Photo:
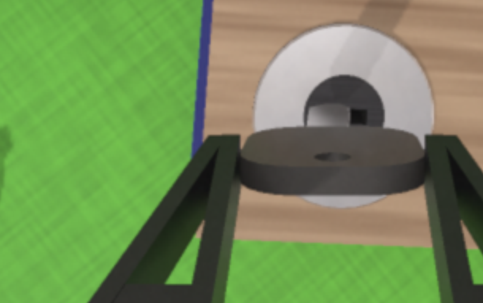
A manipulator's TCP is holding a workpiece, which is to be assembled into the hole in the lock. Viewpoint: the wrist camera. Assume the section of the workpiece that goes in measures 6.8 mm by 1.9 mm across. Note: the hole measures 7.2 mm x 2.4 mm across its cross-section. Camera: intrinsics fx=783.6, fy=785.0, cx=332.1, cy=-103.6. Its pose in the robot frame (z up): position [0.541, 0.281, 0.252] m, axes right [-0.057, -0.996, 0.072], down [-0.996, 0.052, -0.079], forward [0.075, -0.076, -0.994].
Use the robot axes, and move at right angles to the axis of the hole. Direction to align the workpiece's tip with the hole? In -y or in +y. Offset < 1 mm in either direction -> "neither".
-y

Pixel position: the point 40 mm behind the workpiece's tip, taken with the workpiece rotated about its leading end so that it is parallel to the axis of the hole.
(360, 185)

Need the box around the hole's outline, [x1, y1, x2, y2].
[320, 107, 367, 125]

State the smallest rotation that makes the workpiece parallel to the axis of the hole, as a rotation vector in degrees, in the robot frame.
[4, -1, 0]

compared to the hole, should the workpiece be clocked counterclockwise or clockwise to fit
clockwise

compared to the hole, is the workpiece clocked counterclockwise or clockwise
counterclockwise

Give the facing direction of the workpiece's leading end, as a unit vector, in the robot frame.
[-0.02, -0.07, -1.00]

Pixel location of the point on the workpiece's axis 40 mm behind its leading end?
(332, 181)

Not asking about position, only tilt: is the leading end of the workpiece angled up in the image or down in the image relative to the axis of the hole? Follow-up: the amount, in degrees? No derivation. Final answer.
down, 1 deg

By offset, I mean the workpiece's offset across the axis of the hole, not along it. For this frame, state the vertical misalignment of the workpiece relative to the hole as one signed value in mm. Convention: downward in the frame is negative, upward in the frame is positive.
+1 mm

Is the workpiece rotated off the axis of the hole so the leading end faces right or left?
right

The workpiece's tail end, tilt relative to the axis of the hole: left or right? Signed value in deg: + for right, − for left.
-4

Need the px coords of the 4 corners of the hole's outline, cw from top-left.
(321, 107), (367, 109), (366, 125), (320, 122)

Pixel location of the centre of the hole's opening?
(344, 116)

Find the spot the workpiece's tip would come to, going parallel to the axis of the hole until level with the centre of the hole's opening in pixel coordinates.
(331, 107)

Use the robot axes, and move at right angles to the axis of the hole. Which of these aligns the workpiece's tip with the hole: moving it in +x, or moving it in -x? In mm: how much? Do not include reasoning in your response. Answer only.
-x, 2 mm

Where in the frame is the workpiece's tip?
(332, 110)

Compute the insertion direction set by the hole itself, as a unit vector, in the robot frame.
[0.00, 0.00, -1.00]

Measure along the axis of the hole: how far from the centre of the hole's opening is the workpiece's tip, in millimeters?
Hard to tell when looking along the axis: probably 0 to 13 mm. A look from the side would settle it.
